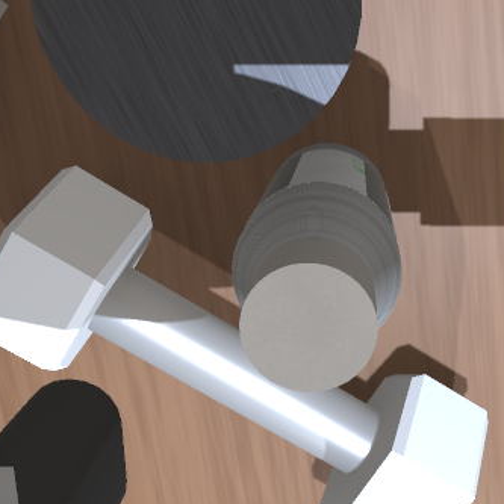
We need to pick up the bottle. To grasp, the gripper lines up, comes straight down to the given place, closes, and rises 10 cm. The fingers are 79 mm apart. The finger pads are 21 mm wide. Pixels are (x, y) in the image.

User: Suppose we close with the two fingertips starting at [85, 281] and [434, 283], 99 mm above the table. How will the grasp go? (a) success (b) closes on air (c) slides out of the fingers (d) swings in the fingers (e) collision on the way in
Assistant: a
